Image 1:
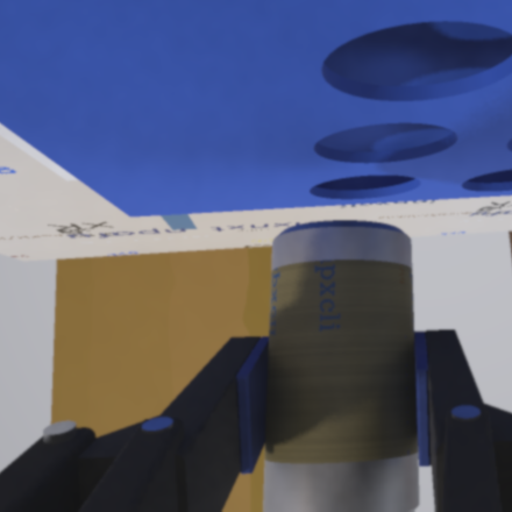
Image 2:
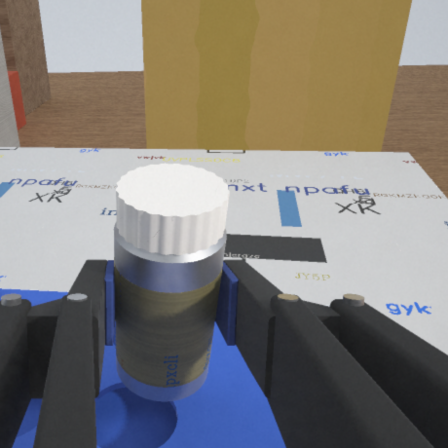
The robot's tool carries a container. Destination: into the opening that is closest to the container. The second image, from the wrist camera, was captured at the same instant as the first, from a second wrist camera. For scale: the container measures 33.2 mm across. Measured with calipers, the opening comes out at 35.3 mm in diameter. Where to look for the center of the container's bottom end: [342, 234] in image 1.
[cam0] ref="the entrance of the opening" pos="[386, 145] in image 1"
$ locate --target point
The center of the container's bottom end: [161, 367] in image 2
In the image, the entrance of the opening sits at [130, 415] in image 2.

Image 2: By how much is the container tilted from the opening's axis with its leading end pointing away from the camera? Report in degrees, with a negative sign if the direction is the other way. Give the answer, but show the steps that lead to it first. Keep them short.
If it were straight, the container would be seen about 46° from end-on
It's seen about 42° from end-on
Its back end leans 46 - 42 = 4° toward the camera, so its leading end points away from the camera
So: 4
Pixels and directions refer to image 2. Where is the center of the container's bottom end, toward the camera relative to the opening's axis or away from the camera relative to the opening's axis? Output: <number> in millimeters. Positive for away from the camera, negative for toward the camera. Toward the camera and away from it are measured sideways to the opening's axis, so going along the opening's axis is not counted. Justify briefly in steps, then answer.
Image 2: leading end at [161, 367], opening at [130, 415]
Image 1: leading end at [342, 234], opening at [386, 145]
Let g be the gap along the axis, d the offset away from image 2's camera, and s the offset to the right in image 2
s ≈ 12.3 mm
In image 2 it looks 15.6 mm out along the axis: 0.66 g + 0.75 d - 0.04 s = 15.6
In image 1 it looks 20.7 mm out along the axis: 0.96 g + 0.27 d = 20.7
Solving: g = 20.6 mm, d = 3.3 mm
So: 3.3
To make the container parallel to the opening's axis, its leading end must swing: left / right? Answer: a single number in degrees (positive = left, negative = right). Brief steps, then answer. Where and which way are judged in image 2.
Leading end at [161, 367]
50 mm back along its center line: [168, 255]
If it were straight, that would be at [158, 248]
The difference has a component of 9.1 px right
At about 3.23 px/mm, that's 9.1 / 3.23 = 2.8 mm
Its back end leans asin(2.8 / 50) = 3° that way, so its leading end points left
So: -3
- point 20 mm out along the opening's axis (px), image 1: [392, 225]
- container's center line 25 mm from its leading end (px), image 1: [342, 340]
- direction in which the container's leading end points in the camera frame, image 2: [0.00, 0.83, 0.56]
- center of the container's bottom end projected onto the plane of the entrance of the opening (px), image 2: [162, 407]
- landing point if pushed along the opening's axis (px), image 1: [337, 152]
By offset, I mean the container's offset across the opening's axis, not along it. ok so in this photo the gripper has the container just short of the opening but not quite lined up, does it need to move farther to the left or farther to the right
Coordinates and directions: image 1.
farther to the right
